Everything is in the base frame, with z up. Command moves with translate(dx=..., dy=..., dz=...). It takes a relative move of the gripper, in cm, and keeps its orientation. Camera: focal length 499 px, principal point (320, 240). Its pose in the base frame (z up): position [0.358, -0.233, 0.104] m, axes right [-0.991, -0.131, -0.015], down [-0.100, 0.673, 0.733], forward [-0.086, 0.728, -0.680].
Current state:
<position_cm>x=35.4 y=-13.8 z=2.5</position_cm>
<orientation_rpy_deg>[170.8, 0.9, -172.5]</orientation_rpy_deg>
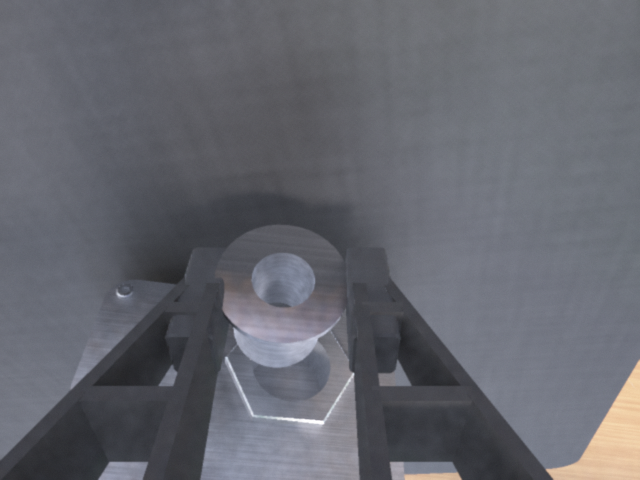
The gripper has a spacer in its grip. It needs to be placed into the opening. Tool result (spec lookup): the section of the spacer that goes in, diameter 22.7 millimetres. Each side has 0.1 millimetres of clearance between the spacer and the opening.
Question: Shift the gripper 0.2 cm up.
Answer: translate(dx=0.0, dy=0.0, dz=0.2)
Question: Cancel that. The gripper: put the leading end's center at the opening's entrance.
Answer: translate(dx=-0.6, dy=1.7, dz=0.1)
